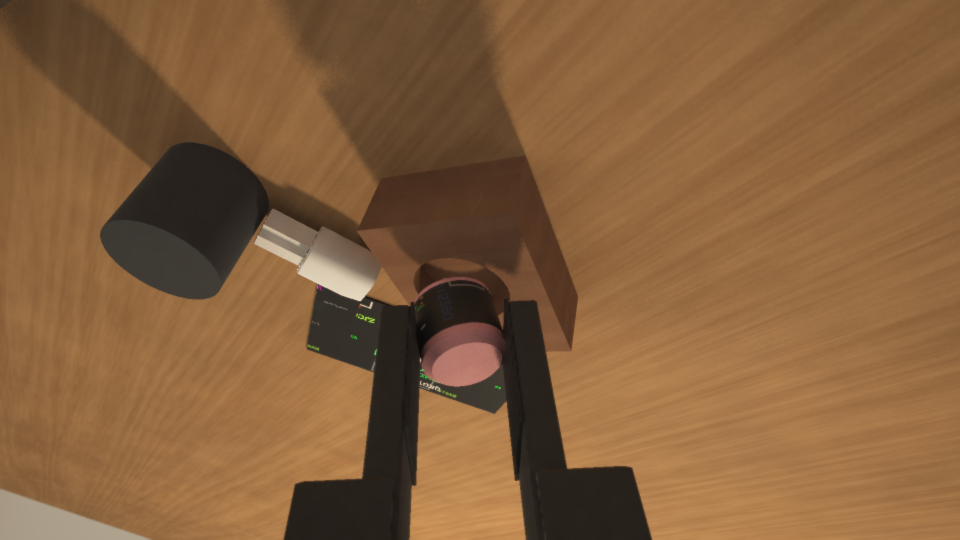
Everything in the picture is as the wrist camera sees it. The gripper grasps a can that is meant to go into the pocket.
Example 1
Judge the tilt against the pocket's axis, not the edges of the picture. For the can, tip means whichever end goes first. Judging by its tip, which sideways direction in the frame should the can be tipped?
Right
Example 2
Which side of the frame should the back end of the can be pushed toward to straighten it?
Left
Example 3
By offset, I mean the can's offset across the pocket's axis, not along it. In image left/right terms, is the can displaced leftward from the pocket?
Yes
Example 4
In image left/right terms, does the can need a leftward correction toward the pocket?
No
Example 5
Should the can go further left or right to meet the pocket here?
right
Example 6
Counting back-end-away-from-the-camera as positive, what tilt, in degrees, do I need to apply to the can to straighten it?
11 degrees
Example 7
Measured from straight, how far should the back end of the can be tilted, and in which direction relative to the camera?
11°, away from the camera
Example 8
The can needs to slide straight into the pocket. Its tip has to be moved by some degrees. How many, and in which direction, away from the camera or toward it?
11 degrees, toward the camera.
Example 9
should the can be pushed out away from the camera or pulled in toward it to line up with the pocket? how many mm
pushed out away from the camera, 3.2 mm
